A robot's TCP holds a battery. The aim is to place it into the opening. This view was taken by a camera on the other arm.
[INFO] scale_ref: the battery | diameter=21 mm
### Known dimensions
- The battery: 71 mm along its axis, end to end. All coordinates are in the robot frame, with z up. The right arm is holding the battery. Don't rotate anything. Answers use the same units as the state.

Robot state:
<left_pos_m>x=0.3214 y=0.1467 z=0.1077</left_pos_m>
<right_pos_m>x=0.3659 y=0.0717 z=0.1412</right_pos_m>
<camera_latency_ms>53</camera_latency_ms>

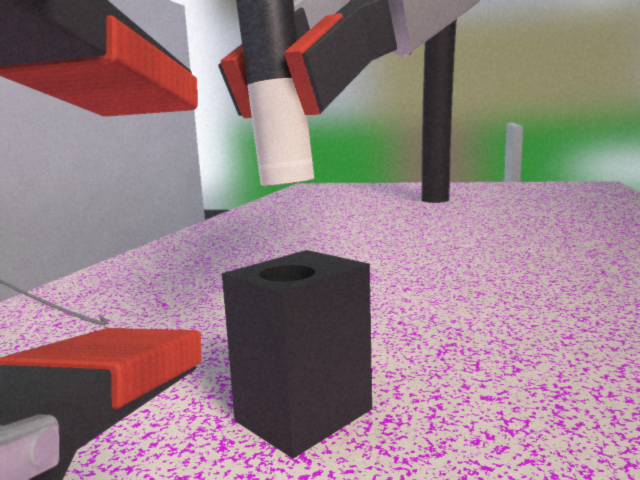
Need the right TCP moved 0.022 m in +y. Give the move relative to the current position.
x=0.0000 y=0.0220 z=0.0000
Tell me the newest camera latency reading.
53 ms
